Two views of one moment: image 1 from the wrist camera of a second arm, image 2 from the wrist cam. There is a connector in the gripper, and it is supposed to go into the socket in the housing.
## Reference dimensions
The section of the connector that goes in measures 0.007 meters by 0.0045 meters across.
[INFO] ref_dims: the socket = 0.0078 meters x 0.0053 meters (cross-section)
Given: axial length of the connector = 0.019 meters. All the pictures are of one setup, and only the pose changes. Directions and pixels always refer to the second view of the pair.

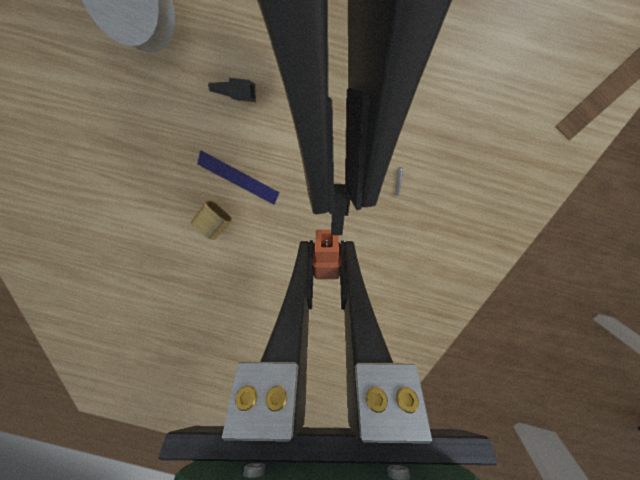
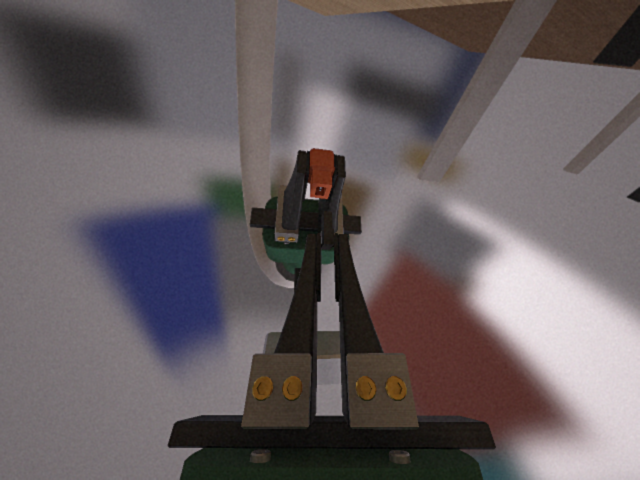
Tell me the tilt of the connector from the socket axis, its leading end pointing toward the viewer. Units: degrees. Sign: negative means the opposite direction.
3
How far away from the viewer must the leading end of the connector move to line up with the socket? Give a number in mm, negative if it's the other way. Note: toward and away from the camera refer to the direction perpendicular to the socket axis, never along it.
-4.1
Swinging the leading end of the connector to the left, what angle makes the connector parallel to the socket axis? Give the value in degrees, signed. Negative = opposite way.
0
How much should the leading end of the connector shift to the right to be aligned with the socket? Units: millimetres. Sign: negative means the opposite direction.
-3.3

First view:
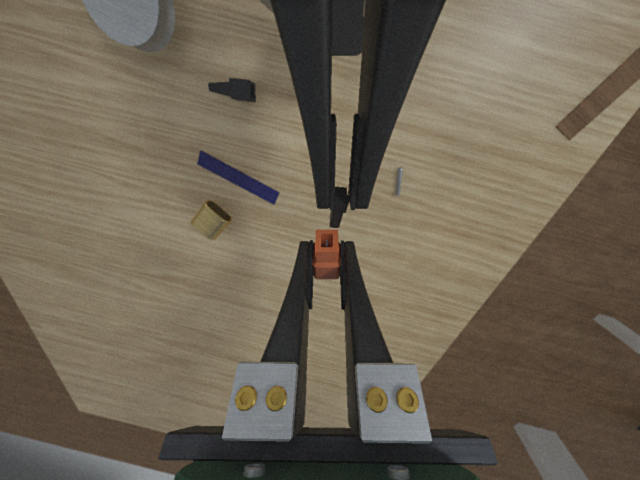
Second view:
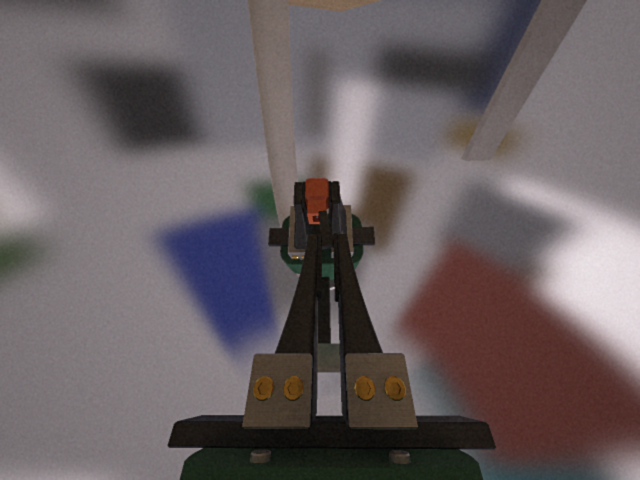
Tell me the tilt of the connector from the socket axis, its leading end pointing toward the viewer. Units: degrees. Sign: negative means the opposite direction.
8
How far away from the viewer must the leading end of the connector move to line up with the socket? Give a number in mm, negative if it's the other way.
9.8
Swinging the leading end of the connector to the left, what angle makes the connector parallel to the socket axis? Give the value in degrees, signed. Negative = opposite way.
-7
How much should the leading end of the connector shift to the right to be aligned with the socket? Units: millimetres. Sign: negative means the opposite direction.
-3.0
